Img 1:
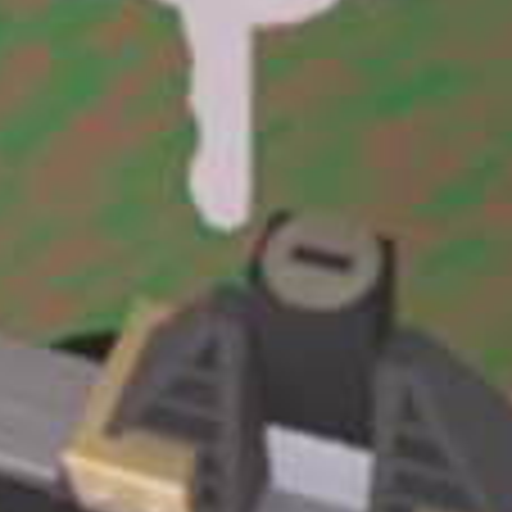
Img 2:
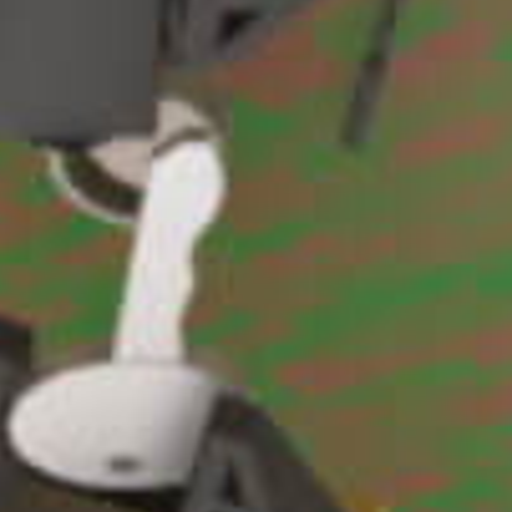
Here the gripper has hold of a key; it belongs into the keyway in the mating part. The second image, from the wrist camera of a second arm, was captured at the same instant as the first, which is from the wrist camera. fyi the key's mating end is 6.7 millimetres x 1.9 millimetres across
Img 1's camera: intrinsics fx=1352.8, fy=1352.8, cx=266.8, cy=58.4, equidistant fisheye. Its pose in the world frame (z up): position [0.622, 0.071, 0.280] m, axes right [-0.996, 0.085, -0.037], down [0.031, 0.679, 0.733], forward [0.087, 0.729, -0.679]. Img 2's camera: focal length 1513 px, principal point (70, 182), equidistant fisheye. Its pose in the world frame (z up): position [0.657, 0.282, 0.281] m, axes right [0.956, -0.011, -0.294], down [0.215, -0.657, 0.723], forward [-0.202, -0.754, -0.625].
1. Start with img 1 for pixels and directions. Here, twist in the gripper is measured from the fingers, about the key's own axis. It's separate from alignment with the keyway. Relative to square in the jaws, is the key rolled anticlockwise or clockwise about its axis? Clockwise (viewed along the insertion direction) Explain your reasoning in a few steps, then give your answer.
Across its tip, its midline runs from (212, 217) to (230, 222)
Square in the fingers, that would run from (212, 219) to (230, 219)
So it's rolled about 20° clockwise
Final answer: clockwise

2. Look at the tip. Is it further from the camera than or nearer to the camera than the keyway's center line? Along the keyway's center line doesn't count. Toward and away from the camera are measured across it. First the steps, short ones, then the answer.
Img 1: tip at (221, 219), keyway at (321, 259)
Img 2: tip at (196, 135), keyway at (67, 94)
Let g be the gap along the axis, d the offset away from img 1's camera, and s the offset to the right in img 1
s ≈ -10.3 mm
In img 1 it looks 4.9 mm out along the axis: 0.57 g + 0.82 d + 0.05 s = 4.9
In img 2 it looks 3.4 mm out along the axis: 0.69 g - 0.66 d - 0.3 s = 3.4
Solving: g = 4.1 mm, d = 3.8 mm
Final answer: further

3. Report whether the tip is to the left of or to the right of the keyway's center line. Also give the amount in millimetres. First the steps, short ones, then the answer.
Tip at (221, 219), keyway at (321, 259)
Gap along the axis ≈ 4.1 mm
Pushed straight in, it lands at (224, 241)
Its miss has a component of 94.2 px to the left
Scale that way ≈ 9.13 px/mm
Offset = 94.2 / 9.13 = 10.3 mm
Final answer: left, 10.3 mm

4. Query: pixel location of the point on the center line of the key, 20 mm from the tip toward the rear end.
(218, 100)

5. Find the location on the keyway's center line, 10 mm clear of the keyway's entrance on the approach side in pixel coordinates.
(318, 203)

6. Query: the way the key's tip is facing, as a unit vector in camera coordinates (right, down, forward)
[-0.01, 0.67, 0.74]

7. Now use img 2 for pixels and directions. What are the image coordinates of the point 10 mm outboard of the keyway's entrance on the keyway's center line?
(67, 173)

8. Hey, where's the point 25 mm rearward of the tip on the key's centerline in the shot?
(157, 306)

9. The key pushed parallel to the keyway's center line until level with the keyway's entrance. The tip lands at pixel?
(199, 102)

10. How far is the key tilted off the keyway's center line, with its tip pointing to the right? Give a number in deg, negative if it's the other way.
5
